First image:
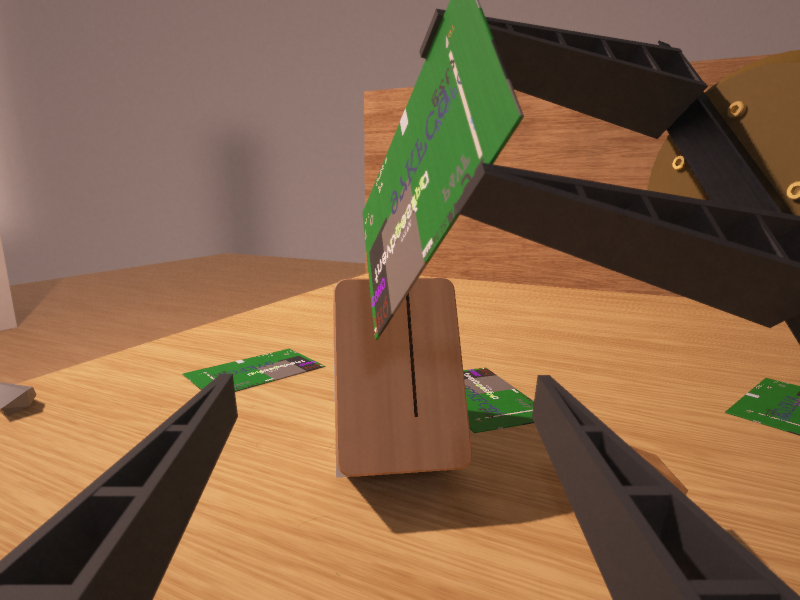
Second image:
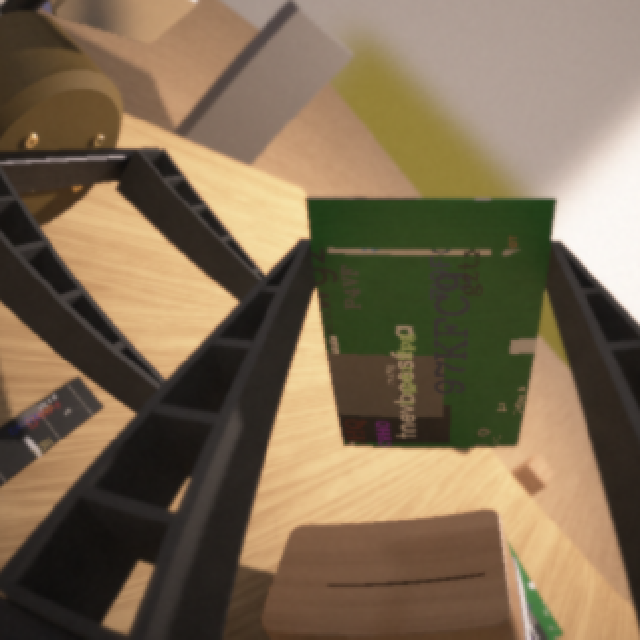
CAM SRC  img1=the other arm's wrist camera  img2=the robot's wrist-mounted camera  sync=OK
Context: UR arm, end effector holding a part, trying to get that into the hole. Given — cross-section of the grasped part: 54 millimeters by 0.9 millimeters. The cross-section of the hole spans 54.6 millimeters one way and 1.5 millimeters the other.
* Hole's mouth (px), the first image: (411, 351)
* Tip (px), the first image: (369, 271)
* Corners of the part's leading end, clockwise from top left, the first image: (362, 215), (364, 216), (377, 336), (374, 336)
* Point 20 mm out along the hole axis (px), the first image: (418, 340)
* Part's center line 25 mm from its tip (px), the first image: (392, 224)
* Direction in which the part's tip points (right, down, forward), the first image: [-0.34, 0.52, 0.78]
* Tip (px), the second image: (430, 448)
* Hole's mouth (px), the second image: (403, 582)
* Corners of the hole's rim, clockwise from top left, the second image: (328, 583), (483, 572), (483, 575), (328, 586)
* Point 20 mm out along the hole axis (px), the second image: (386, 549)
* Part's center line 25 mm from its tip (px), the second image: (430, 396)
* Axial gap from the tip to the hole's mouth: 45 mm
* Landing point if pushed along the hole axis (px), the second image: (459, 535)
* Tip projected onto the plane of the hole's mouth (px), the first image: (363, 310)
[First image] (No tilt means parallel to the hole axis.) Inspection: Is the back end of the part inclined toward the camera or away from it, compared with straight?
The back end is inclined 18° away from the camera.
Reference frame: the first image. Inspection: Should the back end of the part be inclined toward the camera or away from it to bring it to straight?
The back end should be inclined 18° toward the camera.
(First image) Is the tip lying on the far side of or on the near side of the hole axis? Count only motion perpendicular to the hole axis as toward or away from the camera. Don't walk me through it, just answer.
Far side
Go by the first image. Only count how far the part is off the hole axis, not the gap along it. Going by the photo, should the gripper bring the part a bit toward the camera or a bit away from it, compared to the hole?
A bit toward the camera, 11 mm.
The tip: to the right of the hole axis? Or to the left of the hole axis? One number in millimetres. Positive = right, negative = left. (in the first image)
-25
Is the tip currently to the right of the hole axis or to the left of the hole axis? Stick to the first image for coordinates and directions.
Left
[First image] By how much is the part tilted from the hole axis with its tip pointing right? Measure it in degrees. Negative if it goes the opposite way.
-9
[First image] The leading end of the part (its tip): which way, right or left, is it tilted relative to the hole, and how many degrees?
Left, 9°
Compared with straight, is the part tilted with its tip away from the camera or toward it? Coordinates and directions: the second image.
It's tilted with its tip away from the camera.
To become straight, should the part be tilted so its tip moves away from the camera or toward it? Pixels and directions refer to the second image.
It should be tilted so its tip moves toward the camera.
